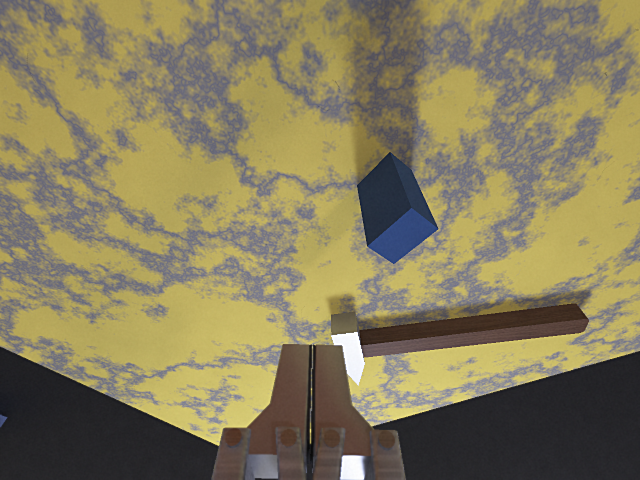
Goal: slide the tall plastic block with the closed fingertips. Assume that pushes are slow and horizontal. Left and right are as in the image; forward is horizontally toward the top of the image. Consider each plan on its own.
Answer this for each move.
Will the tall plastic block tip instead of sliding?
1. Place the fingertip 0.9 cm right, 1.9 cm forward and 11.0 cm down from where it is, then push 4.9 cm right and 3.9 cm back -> Yes.
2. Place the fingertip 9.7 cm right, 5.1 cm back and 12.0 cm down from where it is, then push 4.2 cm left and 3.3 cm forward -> Yes.
